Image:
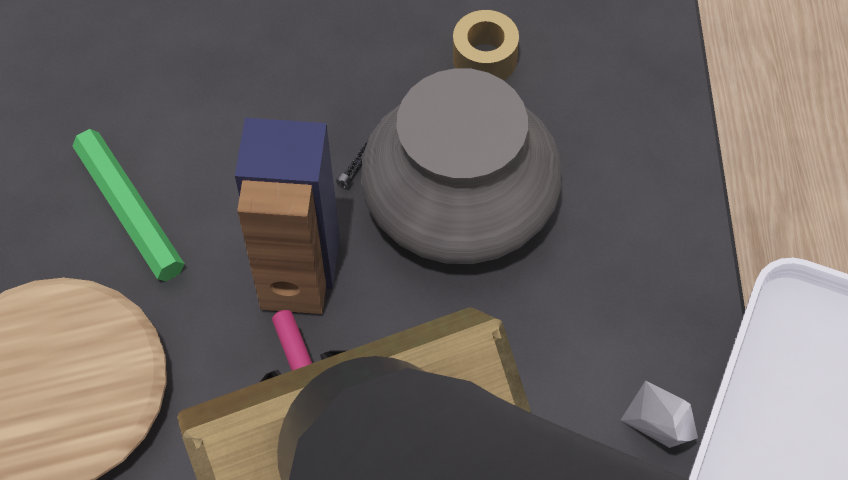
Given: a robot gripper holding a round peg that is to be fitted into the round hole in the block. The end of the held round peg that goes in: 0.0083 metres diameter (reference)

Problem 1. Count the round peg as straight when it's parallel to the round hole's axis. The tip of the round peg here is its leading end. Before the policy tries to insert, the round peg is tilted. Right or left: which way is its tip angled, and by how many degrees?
Left, 26 degrees

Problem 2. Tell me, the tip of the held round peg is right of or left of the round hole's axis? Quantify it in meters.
0.000 m

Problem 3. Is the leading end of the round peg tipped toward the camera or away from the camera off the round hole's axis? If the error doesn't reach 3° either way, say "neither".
Away

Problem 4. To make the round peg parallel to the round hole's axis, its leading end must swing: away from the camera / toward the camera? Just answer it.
Toward

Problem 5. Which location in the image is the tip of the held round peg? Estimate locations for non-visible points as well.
(281, 314)

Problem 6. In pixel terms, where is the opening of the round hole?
(284, 288)

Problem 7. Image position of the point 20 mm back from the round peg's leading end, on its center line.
(298, 358)

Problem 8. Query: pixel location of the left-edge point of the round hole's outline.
(272, 287)

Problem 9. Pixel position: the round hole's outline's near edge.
(285, 283)

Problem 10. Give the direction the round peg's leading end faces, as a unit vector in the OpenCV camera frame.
[-0.37, -0.80, 0.47]

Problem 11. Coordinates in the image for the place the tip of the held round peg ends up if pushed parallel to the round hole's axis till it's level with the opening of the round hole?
(285, 288)
